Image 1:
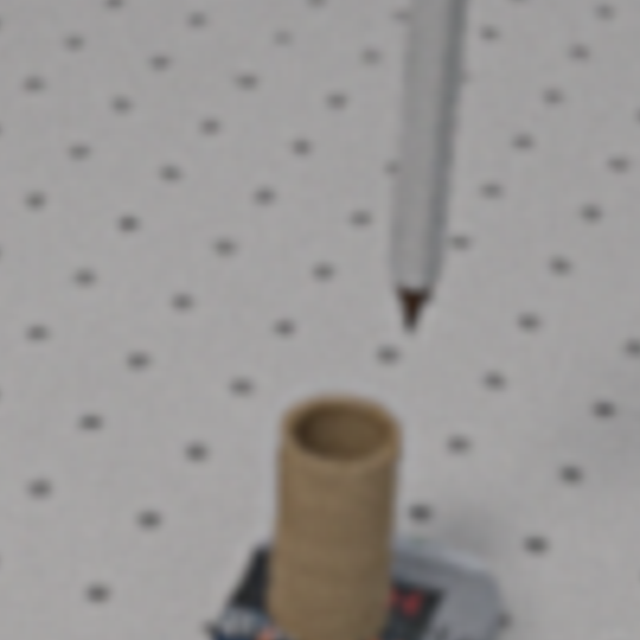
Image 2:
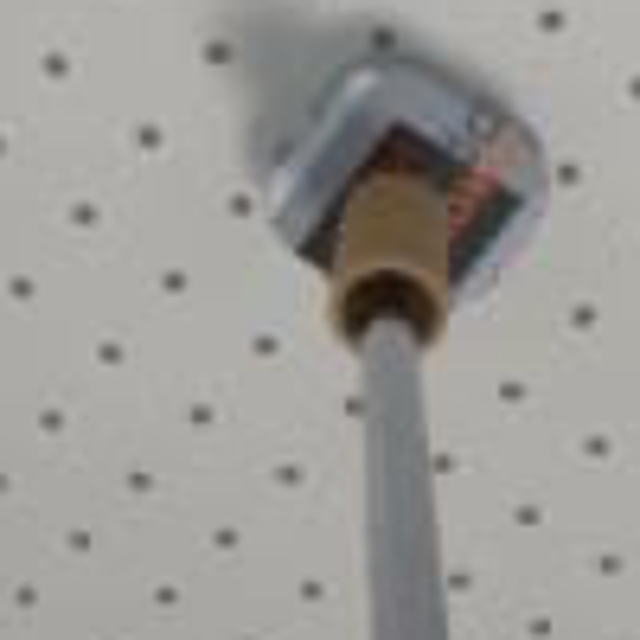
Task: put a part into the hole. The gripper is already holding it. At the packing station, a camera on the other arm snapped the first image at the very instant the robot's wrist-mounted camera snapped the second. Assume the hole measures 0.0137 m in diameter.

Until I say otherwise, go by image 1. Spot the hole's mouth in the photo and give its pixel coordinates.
(340, 431)

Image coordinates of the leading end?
(409, 332)

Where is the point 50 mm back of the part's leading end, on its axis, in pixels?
(438, 4)

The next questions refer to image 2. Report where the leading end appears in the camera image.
(386, 306)

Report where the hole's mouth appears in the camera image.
(388, 312)

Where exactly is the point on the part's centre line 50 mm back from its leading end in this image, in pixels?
(401, 523)

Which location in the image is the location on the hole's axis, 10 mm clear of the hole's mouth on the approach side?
(386, 344)

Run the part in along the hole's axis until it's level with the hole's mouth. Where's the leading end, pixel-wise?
(389, 258)

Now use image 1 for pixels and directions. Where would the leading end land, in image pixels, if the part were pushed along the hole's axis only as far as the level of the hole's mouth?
(401, 422)

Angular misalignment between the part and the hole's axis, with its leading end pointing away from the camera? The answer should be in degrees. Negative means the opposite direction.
+4

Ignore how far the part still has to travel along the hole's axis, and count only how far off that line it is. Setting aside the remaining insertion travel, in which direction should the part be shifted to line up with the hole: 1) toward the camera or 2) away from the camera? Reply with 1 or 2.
1

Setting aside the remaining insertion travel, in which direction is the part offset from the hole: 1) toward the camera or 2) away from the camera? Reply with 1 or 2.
2
